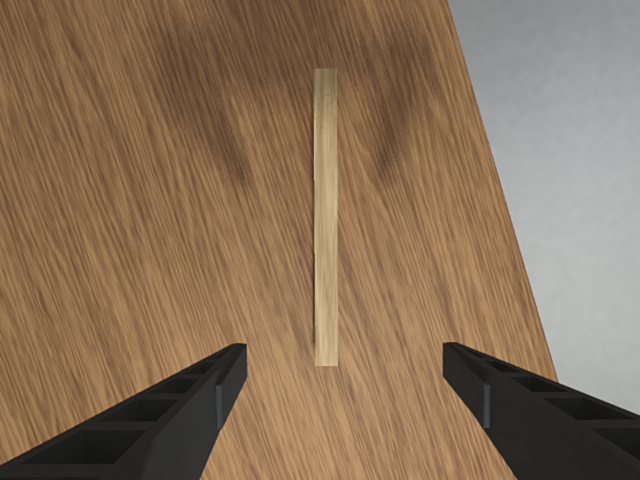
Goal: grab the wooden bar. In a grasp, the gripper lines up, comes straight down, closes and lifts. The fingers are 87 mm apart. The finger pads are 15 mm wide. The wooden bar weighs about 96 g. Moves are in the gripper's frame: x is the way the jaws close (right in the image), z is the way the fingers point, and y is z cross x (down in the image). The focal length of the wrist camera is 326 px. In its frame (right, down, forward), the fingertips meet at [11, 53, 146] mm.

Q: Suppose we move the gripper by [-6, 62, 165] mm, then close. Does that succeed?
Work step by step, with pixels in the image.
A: Open fingertips: [281, 352] and [372, 351]
Their height above the table: 8 mm
Way in: clear.
The fingers overlap it by 23 mm from their tips.
Width at the pads: 19 mm
Once gripped, the pads press on it head-on.
Weight: about 96 g
Center of mass: [325, 220], 126 mm horizontally from the middle of where it's gripped
The pads can hold that.
Answer: Yes.
